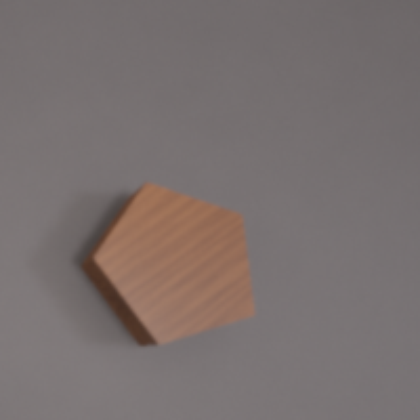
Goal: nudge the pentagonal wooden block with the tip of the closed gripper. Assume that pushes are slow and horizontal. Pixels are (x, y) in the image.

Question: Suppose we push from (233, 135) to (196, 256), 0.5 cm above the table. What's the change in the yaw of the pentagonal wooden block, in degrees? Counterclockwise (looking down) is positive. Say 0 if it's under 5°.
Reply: -27

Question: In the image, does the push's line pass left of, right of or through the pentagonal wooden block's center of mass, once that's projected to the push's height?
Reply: Right of it

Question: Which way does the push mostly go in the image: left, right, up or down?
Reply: down
